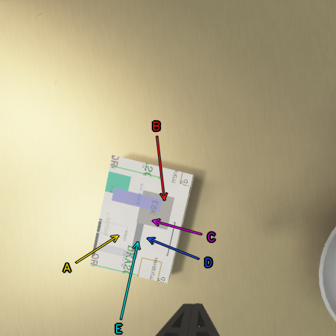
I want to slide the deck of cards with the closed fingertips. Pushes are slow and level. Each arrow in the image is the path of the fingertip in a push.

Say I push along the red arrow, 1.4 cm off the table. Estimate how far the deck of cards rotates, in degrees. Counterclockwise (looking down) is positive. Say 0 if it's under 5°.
-12
